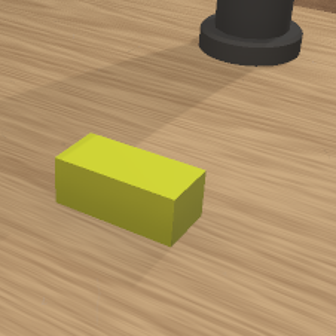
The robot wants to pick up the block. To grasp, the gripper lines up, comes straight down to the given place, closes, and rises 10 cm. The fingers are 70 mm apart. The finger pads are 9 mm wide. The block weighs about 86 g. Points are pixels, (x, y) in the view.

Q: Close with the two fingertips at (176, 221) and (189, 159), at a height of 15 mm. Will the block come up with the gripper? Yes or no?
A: No
